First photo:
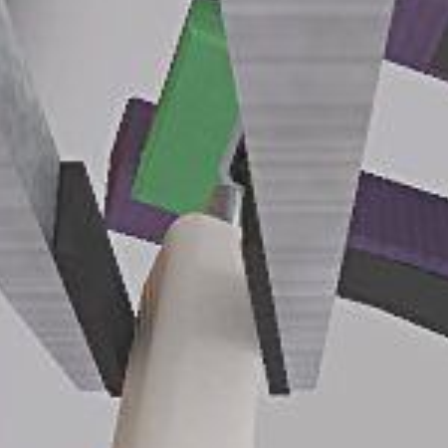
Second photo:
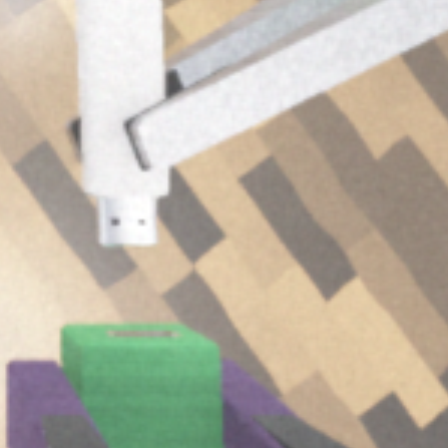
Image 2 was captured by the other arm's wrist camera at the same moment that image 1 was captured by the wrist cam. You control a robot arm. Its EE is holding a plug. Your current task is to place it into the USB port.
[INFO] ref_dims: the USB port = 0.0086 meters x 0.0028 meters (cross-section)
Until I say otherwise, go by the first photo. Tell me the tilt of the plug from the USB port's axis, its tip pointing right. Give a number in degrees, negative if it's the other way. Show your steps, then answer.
Tip at (213, 222)
20 mm back along its center line: (190, 377)
If it were straight, that would be at (181, 368)
The difference has a component of 10.6 px right
At about 13.83 px/mm, that's 10.6 / 13.83 = 0.8 mm
Its rear end leans asin(0.8 / 20) = 2° that way, so its tip points left
Final answer: -2
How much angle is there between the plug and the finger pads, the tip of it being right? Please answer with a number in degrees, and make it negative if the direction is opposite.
0
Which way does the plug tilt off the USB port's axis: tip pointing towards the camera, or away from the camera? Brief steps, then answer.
If it were straight, the plug would be seen about 33° from end-on
It's seen about 35° from end-on
Its rear end leans 35 - 33 = 2° away from the camera, so its tip points towards the camera
Final answer: Towards
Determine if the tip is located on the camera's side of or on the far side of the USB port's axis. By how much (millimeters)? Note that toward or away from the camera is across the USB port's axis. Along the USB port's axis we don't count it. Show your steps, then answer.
The first photo: tip at (213, 222), USB port at (254, 145)
The second photo: tip at (127, 244), USB port at (143, 333)
Let g be the gap along the axis, d the offset away from the first photo's camera, and s the offset to the right in the first photo
s ≈ -2.1 mm
In the first photo it looks 6.9 mm out along the axis: 0.5 g + 0.87 d + 0.01 s = 6.9
In the second photo it looks 12.1 mm out along the axis: 0.99 g - 0.07 d - 0.16 s = 12.1
Solving: g = 12.0 mm, d = 1.1 mm
Final answer: 1.1 mm to the far side
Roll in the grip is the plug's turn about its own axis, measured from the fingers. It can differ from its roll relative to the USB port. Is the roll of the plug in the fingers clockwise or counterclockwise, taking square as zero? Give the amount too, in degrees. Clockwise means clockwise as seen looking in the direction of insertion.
26 deg clockwise
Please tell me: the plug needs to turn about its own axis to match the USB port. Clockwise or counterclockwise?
Counterclockwise
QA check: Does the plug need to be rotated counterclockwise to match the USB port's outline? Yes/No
Yes
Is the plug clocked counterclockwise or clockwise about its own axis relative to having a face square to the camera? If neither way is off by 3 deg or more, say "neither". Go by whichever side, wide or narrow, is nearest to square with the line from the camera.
Clockwise
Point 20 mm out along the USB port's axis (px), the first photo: (230, 272)
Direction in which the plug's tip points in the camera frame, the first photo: [-0.04, -0.71, 0.70]
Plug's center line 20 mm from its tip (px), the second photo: (121, 102)
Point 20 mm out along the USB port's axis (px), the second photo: (139, 187)
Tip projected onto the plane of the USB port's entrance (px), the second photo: (130, 331)
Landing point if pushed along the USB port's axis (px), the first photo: (229, 150)
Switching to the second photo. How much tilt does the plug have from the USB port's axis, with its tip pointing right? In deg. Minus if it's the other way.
1
